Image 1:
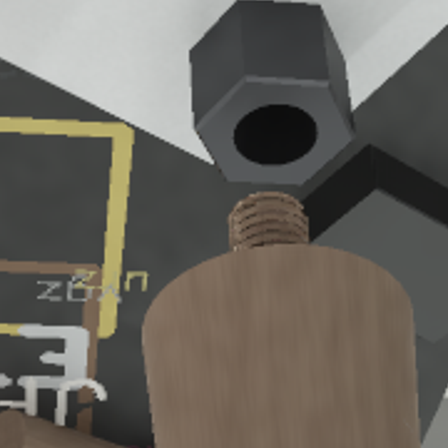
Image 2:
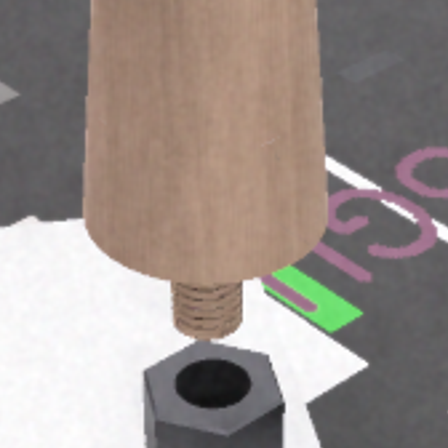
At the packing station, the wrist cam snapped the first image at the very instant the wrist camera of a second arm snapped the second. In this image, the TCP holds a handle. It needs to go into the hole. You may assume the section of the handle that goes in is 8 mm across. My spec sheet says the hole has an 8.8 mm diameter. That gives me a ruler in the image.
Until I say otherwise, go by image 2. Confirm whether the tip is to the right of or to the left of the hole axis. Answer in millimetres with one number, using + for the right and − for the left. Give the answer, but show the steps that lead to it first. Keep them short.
Tip at [207, 319], hole at [212, 383]
Gap along the axis ≈ 10.6 mm
Pushed straight in, it lands at [208, 392]
Its miss has a component of 4.9 px to the left
Scale that way ≈ 8.81 px/mm
Offset = 4.9 / 8.81 = 0.6 mm
=> -0.6

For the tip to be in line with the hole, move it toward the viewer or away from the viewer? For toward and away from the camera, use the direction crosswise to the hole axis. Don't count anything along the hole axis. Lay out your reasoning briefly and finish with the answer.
Image 2: tip at [207, 319], hole at [212, 383]
Image 1: tip at [267, 216], hole at [275, 135]
Let g be the gap along the axis, d the offset away from image 2's camera, and s the offset to the right in image 2
s ≈ -0.6 mm
In image 2 it looks 7.0 mm out along the axis: 0.76 g + 0.65 d = 7.0
In image 1 it looks 7.8 mm out along the axis: 0.71 g - 0.41 d + 0.57 s = 7.8
Solving: g = 10.6 mm, d = -1.6 mm
=> away

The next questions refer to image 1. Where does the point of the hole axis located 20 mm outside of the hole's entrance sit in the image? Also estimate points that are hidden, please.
[290, 285]

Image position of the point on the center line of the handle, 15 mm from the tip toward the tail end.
[277, 337]

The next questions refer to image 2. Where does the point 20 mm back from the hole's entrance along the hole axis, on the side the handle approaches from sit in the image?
[211, 241]

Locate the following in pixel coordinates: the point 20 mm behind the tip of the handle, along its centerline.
[206, 166]

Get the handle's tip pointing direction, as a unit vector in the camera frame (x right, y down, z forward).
[-0.05, 0.77, 0.64]

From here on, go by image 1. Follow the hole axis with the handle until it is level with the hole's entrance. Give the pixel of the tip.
[260, 140]

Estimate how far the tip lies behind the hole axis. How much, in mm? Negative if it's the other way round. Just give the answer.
+0.5

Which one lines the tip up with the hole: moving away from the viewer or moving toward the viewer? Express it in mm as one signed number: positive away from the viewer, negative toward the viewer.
-0.5
